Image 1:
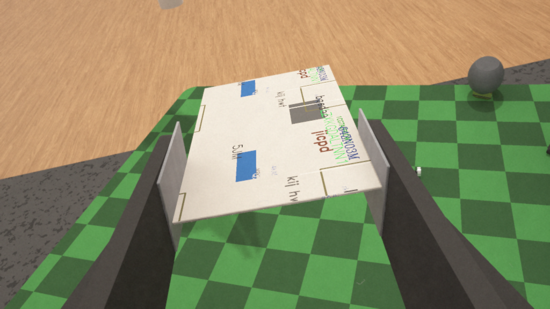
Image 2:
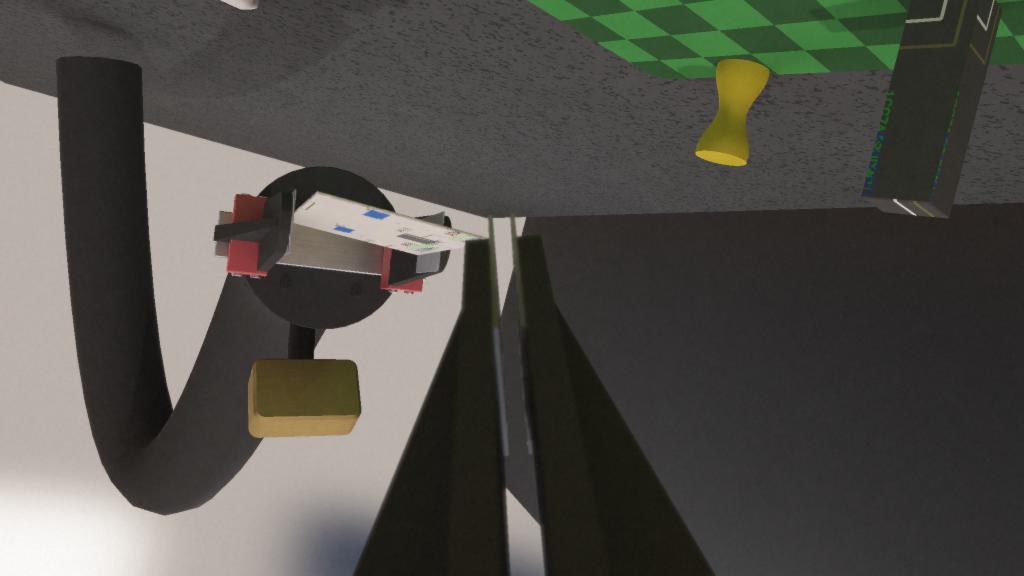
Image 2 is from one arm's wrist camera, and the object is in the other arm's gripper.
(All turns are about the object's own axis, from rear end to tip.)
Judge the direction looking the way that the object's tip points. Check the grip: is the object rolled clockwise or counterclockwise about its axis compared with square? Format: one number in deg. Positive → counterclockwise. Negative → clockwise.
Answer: +7
